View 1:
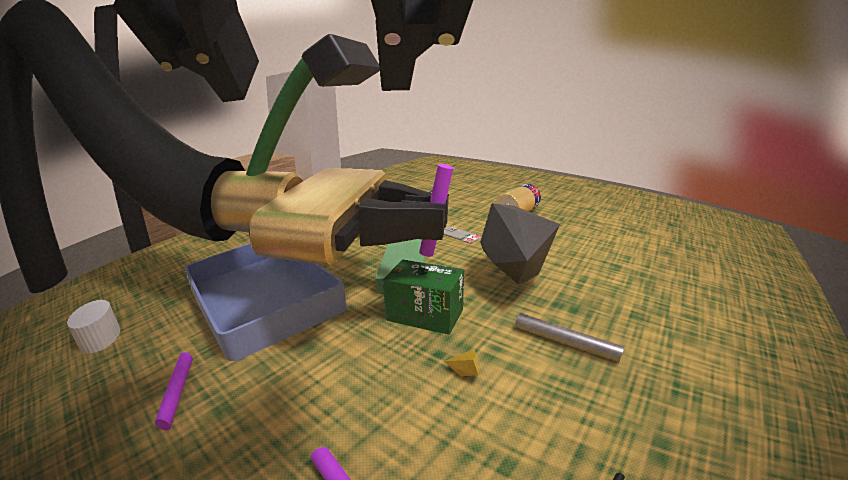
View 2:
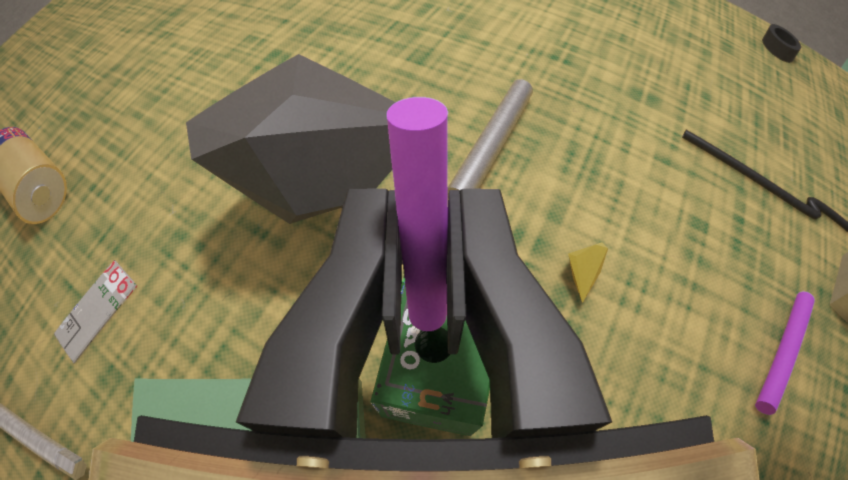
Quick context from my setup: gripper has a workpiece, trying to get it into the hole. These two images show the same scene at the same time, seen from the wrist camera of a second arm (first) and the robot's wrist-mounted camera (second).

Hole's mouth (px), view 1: [420, 271]
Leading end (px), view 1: [426, 253]
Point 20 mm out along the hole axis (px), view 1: [419, 244]
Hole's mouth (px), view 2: [434, 344]
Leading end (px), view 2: [427, 314]
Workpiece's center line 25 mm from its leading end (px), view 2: [424, 252]
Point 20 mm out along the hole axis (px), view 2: [435, 321]
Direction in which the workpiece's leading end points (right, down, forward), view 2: [0.03, 0.66, 0.75]
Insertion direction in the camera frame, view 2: [0.00, 0.48, 0.88]
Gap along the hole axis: 1.29 cm
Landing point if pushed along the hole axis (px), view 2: [427, 330]
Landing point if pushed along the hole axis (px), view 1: [426, 270]
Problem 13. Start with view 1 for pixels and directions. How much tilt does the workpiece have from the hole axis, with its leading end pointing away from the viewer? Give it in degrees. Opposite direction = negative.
0
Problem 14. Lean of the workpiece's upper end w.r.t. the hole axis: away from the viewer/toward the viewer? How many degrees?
0°
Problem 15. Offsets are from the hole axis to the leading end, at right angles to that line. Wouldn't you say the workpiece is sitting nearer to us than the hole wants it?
No
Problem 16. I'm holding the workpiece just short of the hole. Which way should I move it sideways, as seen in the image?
Left.
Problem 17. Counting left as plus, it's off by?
-4.5 mm
